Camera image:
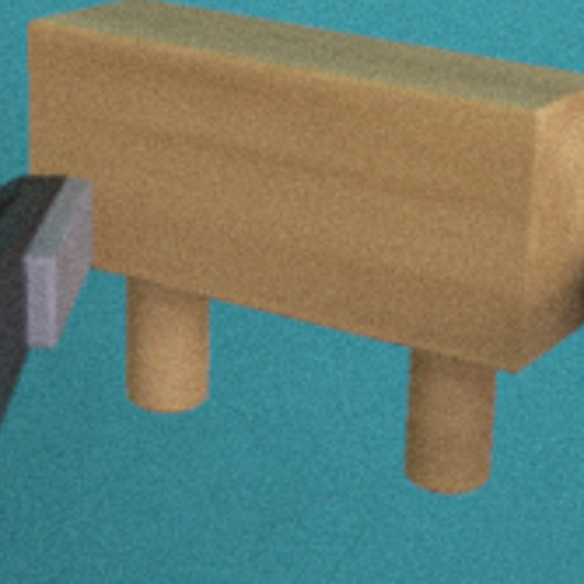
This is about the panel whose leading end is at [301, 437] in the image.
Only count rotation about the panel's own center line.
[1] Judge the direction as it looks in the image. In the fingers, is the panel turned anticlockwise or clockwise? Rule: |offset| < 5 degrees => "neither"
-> Clockwise
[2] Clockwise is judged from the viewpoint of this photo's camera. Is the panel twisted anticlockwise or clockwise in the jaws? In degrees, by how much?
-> Clockwise, 30.6 degrees
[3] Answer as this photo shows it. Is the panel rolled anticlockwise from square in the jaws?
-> No
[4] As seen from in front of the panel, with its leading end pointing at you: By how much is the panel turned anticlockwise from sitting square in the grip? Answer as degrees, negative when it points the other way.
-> 30.6
